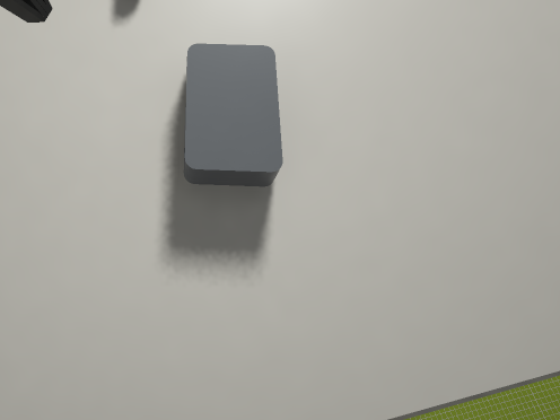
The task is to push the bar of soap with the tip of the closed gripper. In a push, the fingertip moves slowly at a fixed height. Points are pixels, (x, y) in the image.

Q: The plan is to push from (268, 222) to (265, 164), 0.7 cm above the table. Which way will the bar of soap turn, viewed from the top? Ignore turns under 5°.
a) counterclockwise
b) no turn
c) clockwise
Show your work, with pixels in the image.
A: In the image, it goes mostly up.
The center of mass is at (230, 113).
The push's line passes right of the center of mass.
Pushing up, right of the center of mass, turns it counterclockwise.
Answer: a
